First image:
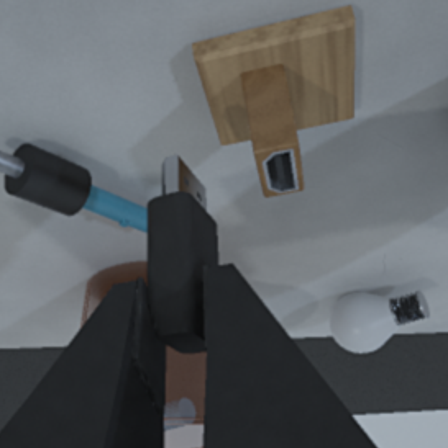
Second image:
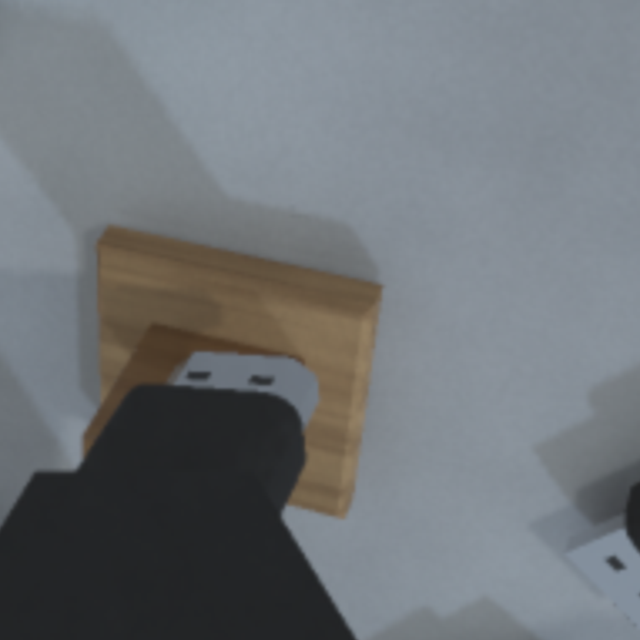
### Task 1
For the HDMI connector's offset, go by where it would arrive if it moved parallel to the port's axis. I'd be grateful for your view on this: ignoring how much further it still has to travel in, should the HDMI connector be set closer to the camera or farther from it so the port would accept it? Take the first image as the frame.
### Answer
farther
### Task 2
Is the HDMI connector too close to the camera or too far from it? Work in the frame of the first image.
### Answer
Too close
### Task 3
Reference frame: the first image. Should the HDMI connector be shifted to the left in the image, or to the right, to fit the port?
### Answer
It should be shifted to the right.
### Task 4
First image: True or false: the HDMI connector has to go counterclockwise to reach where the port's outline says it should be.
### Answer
False.
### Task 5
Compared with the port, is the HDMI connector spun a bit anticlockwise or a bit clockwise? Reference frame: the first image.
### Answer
anticlockwise
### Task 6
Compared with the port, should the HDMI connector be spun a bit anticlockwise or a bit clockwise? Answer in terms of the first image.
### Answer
clockwise
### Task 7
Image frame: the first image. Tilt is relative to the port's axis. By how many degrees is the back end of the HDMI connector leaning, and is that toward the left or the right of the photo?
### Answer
4°, toward the left.
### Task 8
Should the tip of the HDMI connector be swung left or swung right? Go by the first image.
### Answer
It should be swung left.
